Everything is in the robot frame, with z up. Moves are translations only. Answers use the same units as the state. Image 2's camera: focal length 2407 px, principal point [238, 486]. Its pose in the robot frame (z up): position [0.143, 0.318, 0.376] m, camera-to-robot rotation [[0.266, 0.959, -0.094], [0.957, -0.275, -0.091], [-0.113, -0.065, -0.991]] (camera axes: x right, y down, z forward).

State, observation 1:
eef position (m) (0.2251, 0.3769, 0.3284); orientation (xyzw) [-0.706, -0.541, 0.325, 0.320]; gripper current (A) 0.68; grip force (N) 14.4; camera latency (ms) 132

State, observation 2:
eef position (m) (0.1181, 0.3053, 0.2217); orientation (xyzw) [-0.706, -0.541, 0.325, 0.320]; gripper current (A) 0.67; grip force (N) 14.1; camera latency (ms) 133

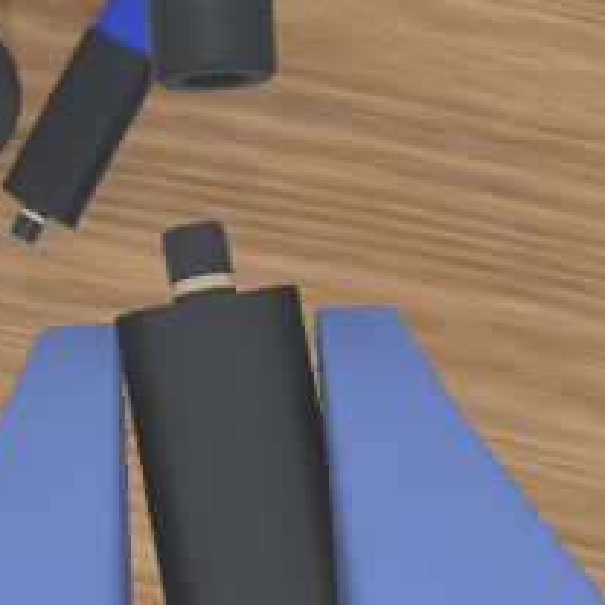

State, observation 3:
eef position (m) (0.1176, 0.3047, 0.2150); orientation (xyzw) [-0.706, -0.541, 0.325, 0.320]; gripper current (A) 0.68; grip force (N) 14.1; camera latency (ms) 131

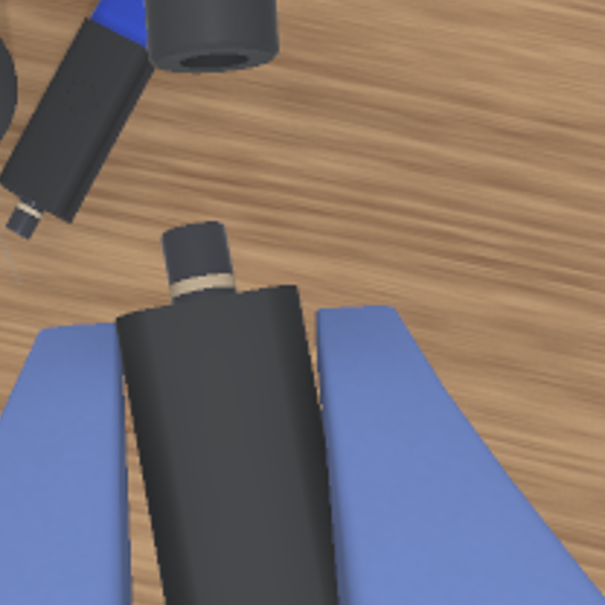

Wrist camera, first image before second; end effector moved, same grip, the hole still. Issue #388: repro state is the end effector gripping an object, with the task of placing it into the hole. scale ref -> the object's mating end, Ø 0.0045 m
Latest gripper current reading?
0.68 A

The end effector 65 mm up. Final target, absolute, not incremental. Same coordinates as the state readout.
(0.1176, 0.3047, 0.2800)

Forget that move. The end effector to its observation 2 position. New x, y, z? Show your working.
Now at (0.1176, 0.3047, 0.2150)
Move by (0.0005, 0.0006, 0.0067)
x: 0.1176 + 0.0005 = 0.1181
y: 0.3047 + 0.0006 = 0.3053
z: 0.2150 + 0.0067 = 0.2217
Answer: (0.1181, 0.3053, 0.2217)

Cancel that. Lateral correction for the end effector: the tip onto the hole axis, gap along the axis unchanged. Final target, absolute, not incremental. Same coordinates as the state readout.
(0.1181, 0.3069, 0.2149)
